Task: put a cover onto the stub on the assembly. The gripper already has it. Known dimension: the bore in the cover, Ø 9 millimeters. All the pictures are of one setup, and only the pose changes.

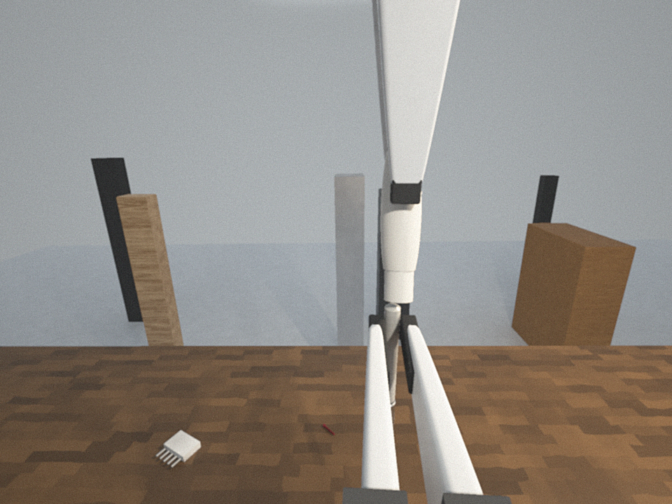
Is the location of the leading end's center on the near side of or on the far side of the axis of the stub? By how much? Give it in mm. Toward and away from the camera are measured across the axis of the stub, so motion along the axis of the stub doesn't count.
Near side, 3.3 mm

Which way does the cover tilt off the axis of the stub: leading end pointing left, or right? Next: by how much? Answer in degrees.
Right, 2°

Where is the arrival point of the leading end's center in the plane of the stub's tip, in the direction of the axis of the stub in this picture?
(397, 308)

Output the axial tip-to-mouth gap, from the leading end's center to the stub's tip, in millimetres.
4.9 mm

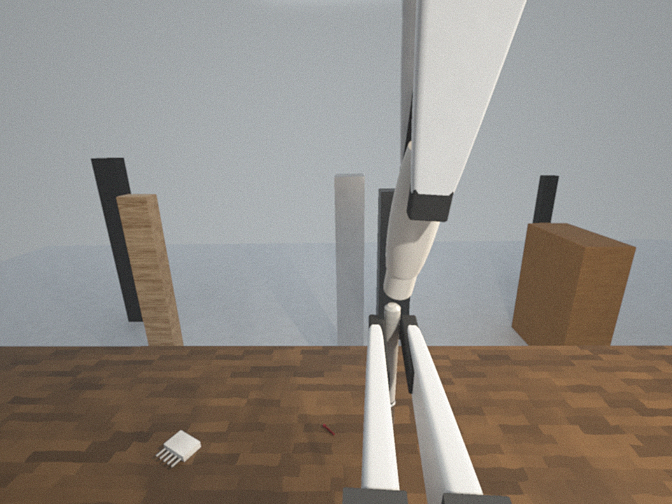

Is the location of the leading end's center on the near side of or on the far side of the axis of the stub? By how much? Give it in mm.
Near side, 4.4 mm

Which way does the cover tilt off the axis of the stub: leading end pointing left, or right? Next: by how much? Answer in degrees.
Left, 6°

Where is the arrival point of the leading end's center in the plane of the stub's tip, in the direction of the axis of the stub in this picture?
(396, 309)

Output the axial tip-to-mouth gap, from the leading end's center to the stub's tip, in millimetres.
11.9 mm

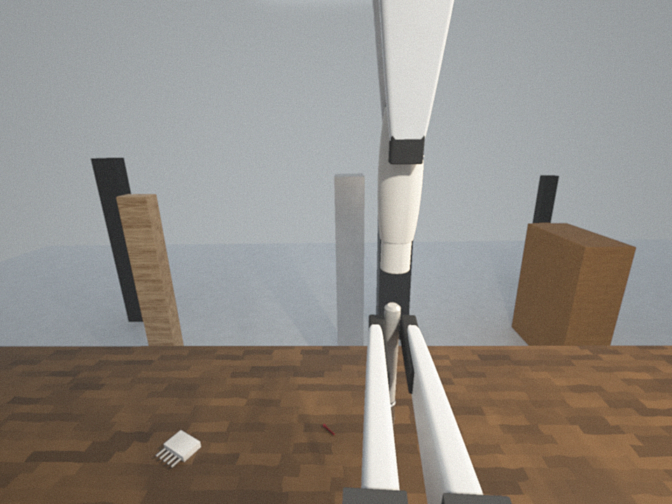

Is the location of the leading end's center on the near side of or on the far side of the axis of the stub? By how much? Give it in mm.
0.0 mm

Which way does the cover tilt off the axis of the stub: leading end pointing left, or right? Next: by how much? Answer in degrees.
0°

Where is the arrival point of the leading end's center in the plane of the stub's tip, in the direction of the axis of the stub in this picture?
(392, 305)

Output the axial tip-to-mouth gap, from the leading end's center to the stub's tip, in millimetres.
21.5 mm

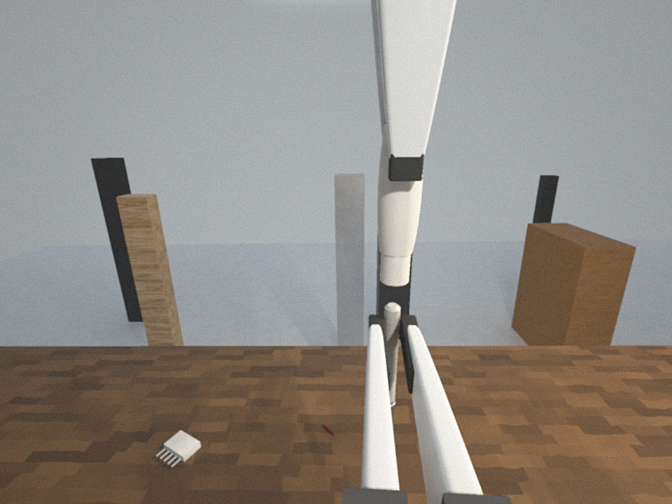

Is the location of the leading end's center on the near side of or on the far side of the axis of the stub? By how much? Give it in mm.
0.0 mm

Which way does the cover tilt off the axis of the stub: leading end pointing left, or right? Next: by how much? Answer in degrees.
0°

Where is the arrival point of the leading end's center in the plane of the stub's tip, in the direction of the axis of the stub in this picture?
(392, 305)

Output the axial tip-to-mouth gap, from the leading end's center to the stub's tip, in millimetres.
14.7 mm

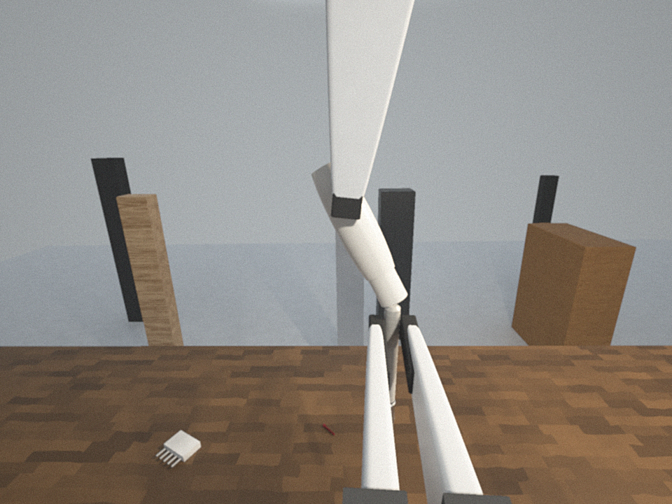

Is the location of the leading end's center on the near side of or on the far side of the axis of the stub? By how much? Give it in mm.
Near side, 4.5 mm

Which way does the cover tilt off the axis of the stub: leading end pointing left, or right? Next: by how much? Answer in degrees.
Right, 29°

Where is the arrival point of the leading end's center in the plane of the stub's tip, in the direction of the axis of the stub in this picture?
(393, 309)

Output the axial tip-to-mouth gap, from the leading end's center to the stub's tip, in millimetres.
5.4 mm

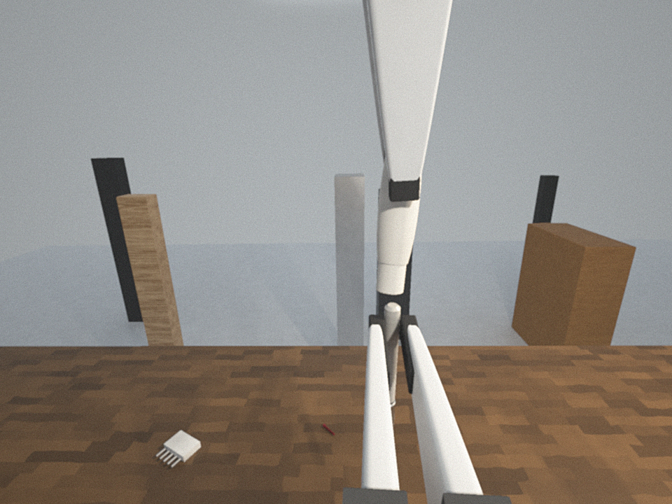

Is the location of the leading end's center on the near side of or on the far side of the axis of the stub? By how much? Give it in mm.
Far side, 4.0 mm

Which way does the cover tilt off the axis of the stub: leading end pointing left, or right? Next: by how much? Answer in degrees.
Left, 3°

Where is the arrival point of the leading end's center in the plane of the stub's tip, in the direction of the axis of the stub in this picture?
(388, 301)

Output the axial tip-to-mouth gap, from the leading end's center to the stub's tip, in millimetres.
6.6 mm

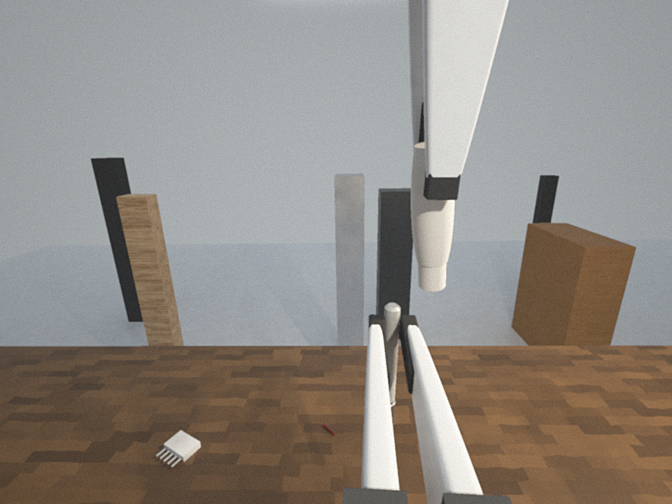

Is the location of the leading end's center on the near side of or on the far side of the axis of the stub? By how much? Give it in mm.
Far side, 15.7 mm

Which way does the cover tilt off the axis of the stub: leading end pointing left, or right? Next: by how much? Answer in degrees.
Right, 5°

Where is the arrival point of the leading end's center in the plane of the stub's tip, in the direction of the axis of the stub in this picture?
(430, 295)

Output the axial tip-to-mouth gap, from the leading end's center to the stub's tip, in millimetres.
6.9 mm

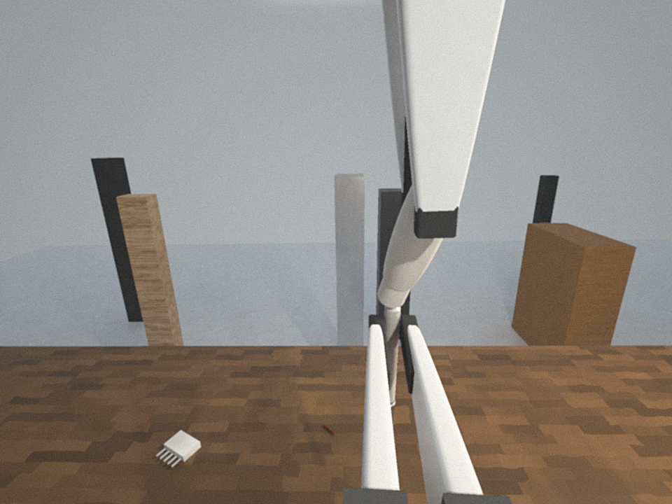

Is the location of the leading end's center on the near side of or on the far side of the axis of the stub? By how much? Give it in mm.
Near side, 1.0 mm

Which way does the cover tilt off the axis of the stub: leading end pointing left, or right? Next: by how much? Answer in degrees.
Left, 12°

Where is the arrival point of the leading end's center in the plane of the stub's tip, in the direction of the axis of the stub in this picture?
(390, 305)

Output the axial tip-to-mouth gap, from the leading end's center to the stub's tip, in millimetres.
5.5 mm
